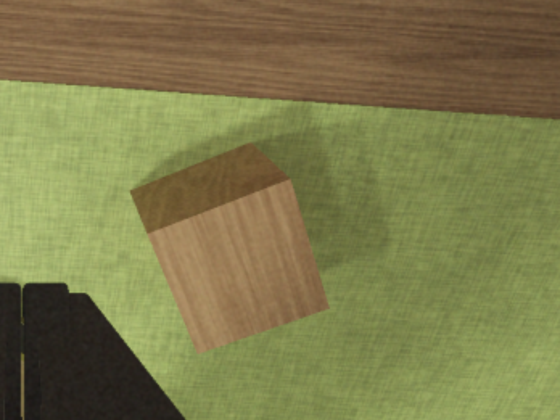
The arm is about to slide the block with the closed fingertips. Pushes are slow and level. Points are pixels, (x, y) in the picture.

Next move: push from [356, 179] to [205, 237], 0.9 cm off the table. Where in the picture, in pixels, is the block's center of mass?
[224, 246]

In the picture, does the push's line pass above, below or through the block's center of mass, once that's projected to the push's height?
Through it

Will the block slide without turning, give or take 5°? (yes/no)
yes
